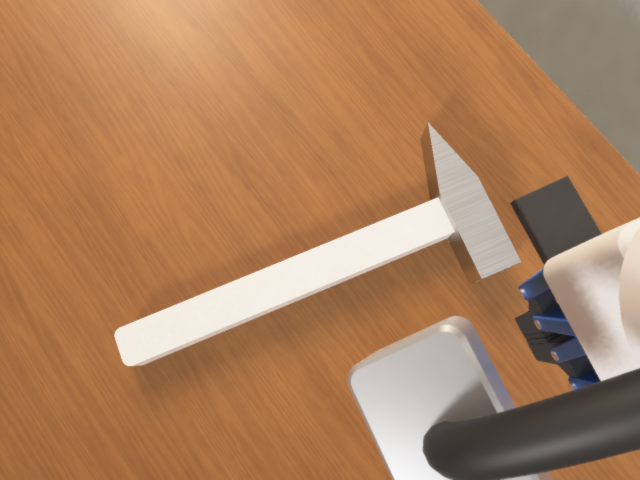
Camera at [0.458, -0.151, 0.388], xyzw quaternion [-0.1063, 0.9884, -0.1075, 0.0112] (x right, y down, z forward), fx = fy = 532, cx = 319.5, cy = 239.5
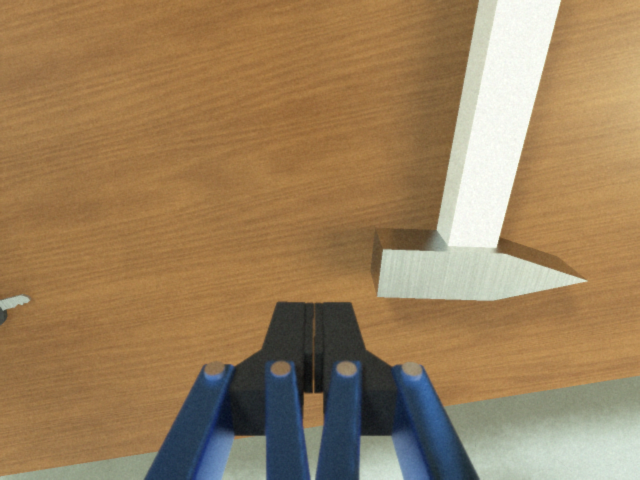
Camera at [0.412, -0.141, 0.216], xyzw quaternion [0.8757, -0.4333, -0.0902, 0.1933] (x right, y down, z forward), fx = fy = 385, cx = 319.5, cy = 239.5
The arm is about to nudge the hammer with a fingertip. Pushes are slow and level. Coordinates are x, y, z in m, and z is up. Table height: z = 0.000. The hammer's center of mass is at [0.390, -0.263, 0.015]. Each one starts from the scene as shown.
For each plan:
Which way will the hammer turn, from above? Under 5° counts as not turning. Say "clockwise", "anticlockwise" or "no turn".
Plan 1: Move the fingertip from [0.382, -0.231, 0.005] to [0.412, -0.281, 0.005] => clockwise
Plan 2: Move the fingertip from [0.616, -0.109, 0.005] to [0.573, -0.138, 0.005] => no turn
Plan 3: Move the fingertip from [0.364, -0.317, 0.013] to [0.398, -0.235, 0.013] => no turn
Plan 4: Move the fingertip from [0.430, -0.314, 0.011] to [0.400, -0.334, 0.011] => clockwise
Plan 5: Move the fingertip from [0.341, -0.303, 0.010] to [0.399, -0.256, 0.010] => no turn
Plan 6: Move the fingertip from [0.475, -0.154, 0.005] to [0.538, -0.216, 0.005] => clockwise
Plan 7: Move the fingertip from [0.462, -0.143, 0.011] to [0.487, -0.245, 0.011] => clockwise
